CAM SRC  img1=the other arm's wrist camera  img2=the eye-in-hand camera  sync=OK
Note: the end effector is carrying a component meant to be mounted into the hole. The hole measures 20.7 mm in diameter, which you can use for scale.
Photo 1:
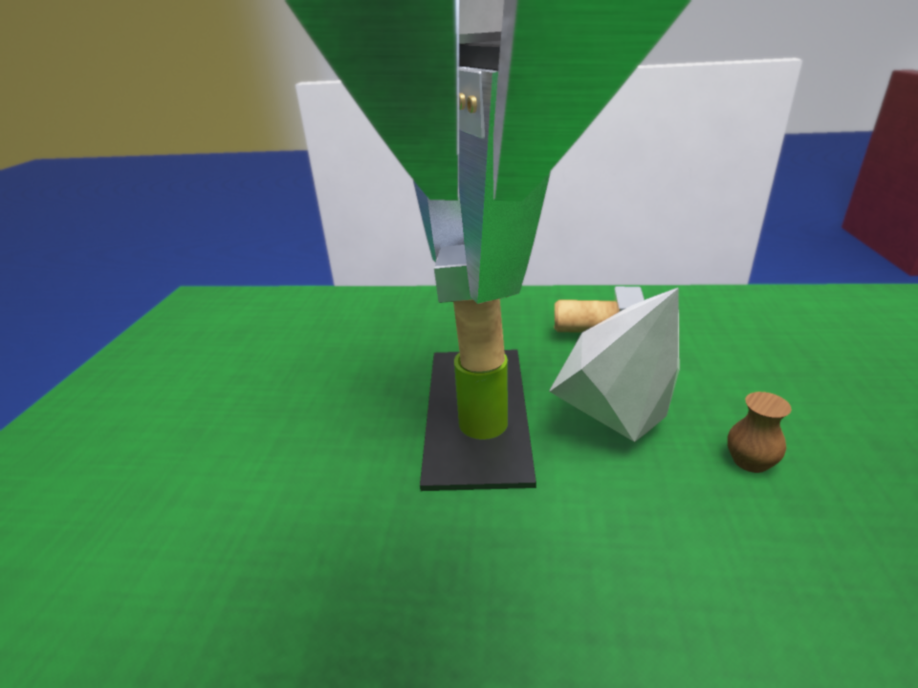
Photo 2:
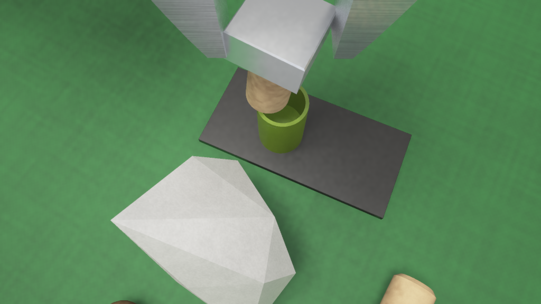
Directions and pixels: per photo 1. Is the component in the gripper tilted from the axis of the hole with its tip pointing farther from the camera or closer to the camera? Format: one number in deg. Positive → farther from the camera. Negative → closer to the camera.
-6
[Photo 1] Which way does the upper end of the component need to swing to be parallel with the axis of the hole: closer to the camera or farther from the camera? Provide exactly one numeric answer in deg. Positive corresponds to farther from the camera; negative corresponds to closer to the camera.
-6
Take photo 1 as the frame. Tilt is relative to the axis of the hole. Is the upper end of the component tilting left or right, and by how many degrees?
Left, 3 degrees
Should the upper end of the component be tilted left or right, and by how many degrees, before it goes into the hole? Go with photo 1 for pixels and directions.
Right, 3 degrees
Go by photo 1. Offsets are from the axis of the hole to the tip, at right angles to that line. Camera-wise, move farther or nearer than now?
Farther
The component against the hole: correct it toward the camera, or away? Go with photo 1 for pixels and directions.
away
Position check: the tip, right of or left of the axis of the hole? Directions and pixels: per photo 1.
right
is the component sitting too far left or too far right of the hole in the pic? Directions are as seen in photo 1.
too far right
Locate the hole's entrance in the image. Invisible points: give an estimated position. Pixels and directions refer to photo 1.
(480, 360)
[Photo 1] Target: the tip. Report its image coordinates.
(483, 364)
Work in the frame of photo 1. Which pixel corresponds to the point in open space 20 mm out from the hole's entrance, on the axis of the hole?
(478, 321)
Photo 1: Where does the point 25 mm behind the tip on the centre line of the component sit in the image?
(477, 311)
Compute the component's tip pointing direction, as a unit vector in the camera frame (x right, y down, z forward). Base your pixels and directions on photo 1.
[0.11, 0.90, 0.43]
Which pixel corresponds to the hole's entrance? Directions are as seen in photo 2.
(282, 102)
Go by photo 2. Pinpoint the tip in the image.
(267, 95)
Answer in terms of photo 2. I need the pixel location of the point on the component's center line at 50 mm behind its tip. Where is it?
(283, 19)
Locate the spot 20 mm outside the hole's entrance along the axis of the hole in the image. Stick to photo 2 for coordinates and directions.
(283, 79)
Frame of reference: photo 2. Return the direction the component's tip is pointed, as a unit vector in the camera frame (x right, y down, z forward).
[-0.11, 0.33, 0.94]
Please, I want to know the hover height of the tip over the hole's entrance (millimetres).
2.4 mm
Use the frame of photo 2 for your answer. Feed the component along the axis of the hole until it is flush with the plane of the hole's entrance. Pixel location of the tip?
(267, 98)
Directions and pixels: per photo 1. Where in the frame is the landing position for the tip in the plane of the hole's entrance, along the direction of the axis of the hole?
(483, 368)
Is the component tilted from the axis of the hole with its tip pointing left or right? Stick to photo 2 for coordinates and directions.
left
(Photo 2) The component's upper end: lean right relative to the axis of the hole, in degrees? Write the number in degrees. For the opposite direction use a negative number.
7
